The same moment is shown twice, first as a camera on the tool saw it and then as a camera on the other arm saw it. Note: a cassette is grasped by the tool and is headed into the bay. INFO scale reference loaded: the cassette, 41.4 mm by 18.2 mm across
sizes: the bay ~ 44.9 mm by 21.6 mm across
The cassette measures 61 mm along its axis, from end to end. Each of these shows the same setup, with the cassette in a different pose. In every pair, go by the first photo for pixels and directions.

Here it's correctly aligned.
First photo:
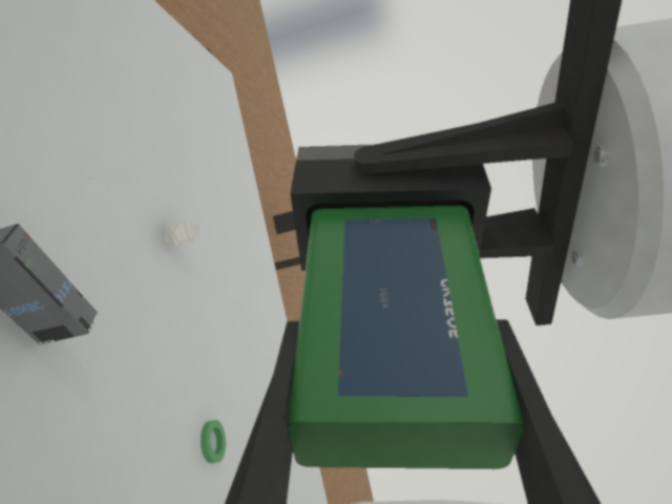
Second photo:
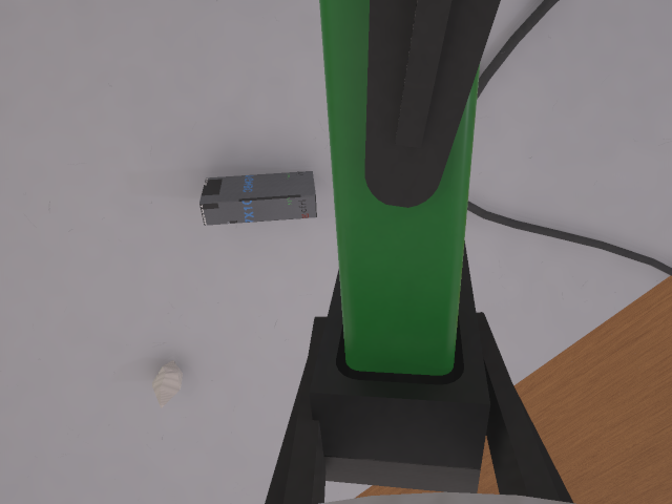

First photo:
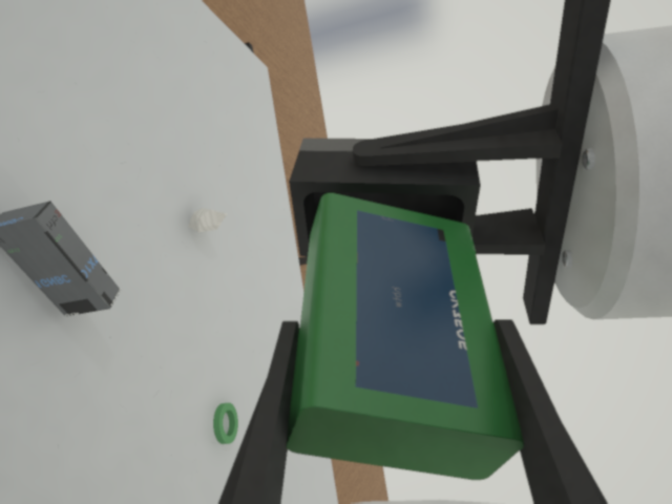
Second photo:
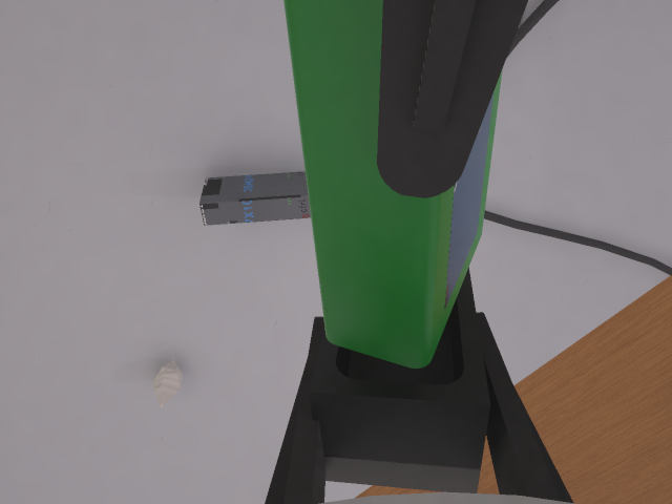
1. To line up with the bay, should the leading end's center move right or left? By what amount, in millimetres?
Left, 2.1 mm
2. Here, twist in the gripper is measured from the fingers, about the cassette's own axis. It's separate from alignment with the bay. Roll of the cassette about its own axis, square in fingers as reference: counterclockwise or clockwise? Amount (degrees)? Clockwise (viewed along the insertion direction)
Clockwise, 18 degrees
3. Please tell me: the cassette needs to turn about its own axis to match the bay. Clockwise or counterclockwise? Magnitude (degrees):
Counterclockwise, 18 degrees
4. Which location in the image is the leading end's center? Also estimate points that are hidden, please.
[388, 233]
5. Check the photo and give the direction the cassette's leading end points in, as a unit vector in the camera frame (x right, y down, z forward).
[0.04, -0.68, 0.73]

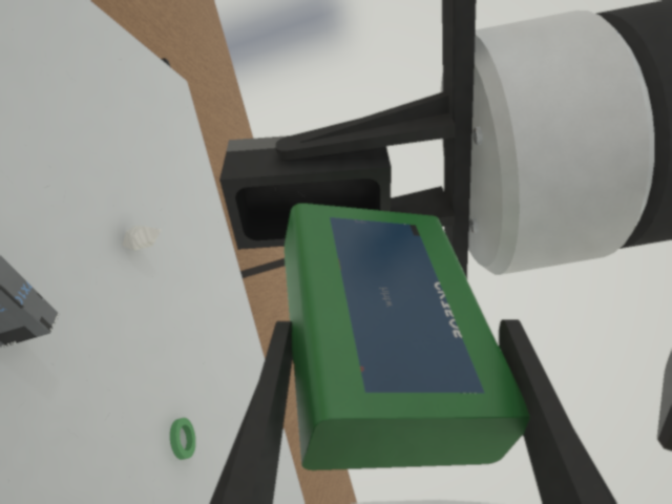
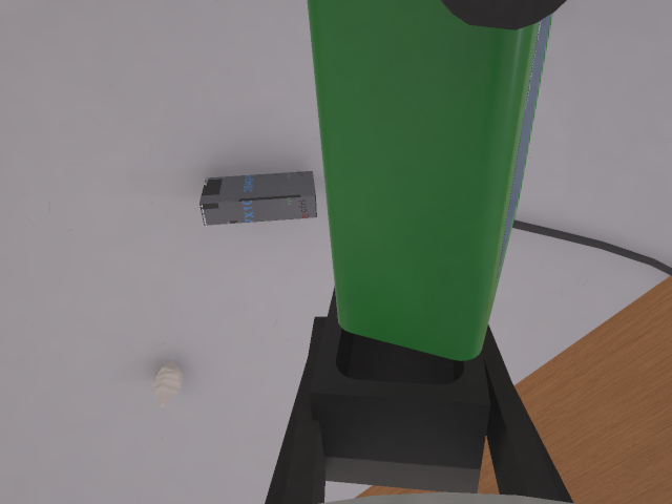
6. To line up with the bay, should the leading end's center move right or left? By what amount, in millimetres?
Left, 14.9 mm
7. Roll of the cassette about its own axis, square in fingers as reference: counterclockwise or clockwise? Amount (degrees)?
Clockwise, 15 degrees
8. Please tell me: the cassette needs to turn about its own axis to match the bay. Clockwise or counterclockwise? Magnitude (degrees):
Counterclockwise, 15 degrees
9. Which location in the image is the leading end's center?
[361, 236]
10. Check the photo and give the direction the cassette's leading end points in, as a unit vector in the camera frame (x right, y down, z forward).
[-0.13, -0.66, 0.74]

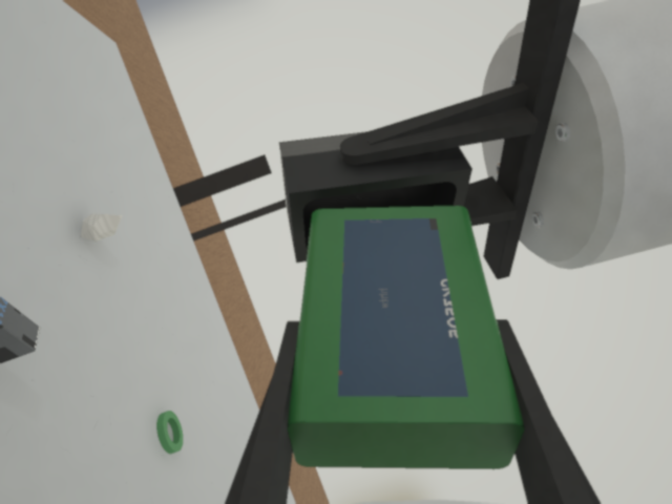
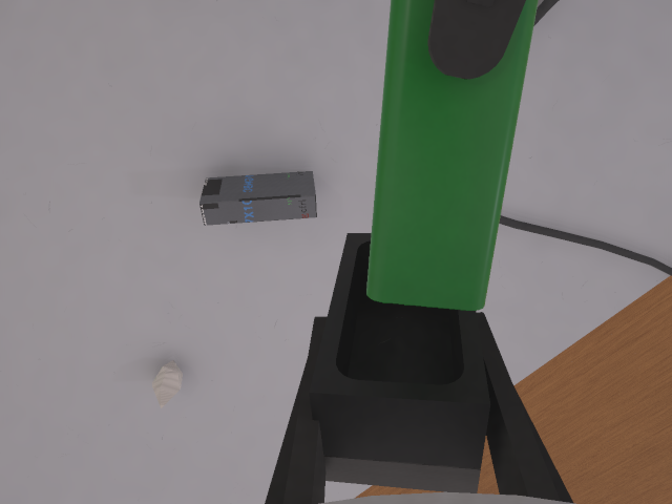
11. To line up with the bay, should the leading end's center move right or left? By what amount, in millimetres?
Left, 0.9 mm
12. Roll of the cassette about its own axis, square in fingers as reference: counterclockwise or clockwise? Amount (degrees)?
0 degrees
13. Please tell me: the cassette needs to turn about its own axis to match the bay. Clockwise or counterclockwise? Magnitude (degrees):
Clockwise, 2 degrees
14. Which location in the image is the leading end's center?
[388, 233]
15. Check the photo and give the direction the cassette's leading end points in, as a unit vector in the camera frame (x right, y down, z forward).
[0.04, -0.68, 0.73]

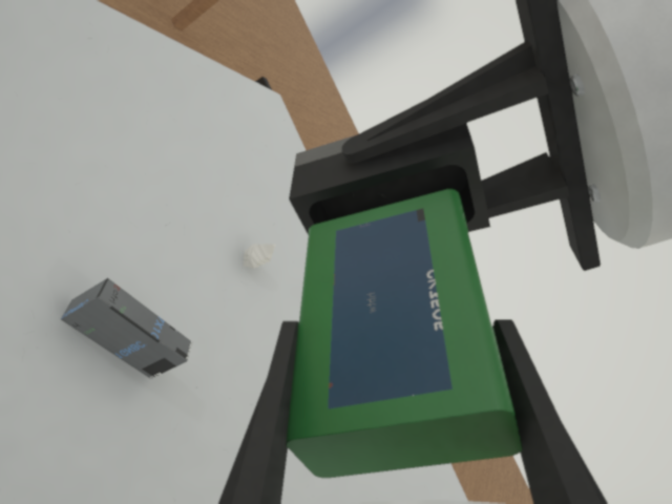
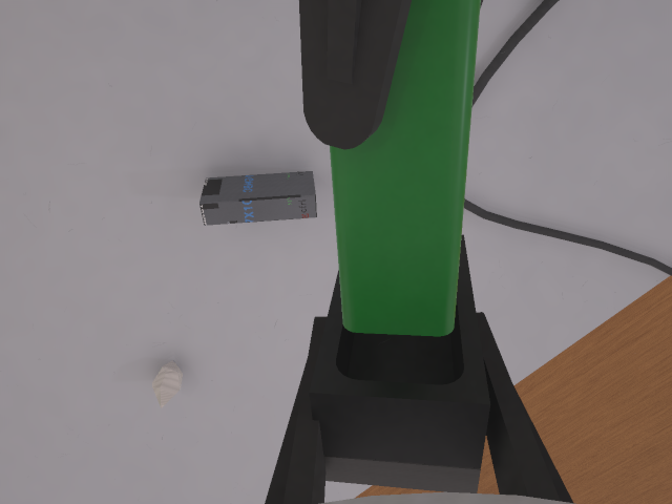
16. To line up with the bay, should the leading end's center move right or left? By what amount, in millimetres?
Right, 1.4 mm
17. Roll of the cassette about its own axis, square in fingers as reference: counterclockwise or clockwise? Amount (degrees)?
Counterclockwise, 17 degrees
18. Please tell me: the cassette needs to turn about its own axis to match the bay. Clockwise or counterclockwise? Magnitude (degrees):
0 degrees
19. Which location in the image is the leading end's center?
[387, 232]
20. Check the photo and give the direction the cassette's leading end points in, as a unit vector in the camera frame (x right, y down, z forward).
[0.03, -0.69, 0.72]
